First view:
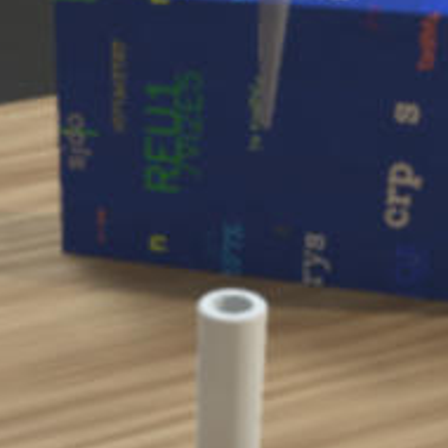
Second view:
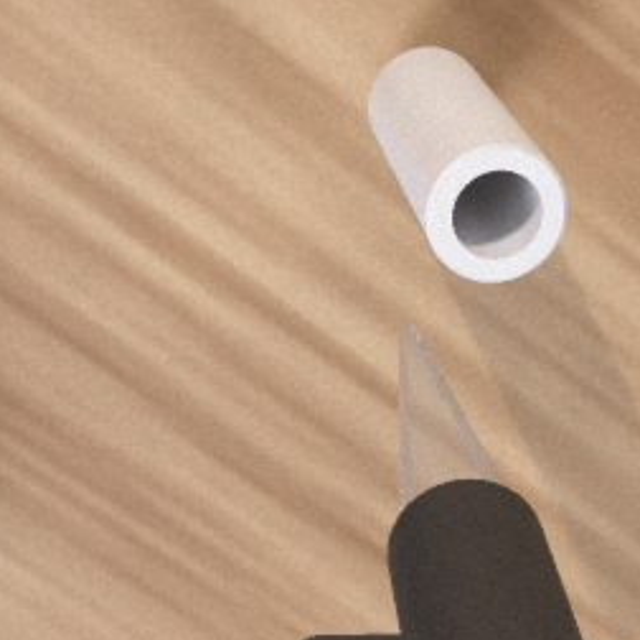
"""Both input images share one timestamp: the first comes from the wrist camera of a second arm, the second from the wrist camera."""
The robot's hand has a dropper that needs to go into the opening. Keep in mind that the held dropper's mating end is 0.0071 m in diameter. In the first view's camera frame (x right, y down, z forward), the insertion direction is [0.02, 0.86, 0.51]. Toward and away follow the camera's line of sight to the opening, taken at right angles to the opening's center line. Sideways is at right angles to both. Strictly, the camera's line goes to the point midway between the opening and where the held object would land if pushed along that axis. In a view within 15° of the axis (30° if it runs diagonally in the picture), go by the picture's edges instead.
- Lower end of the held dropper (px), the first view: (265, 127)
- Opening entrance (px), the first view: (232, 304)
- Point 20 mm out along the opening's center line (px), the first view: (236, 204)
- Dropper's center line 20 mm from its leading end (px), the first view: (272, 16)
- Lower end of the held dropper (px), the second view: (407, 333)
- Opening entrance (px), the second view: (497, 215)
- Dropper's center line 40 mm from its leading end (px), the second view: (475, 585)
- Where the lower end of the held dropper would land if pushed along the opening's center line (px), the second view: (359, 215)
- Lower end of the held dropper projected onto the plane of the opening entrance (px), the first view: (258, 278)
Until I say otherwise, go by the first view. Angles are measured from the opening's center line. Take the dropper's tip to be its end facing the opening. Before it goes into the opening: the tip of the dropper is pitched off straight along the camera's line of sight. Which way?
Toward the lens
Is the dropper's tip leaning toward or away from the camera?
It's leaning toward the camera.
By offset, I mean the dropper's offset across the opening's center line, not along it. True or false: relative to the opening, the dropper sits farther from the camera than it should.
True
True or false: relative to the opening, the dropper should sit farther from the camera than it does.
False
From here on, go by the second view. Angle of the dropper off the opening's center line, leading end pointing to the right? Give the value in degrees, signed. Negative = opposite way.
2
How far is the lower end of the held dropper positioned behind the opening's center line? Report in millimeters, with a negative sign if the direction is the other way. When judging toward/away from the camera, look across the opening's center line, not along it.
-6.1
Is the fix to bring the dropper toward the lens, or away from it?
Away from the lens, 6.1 mm.
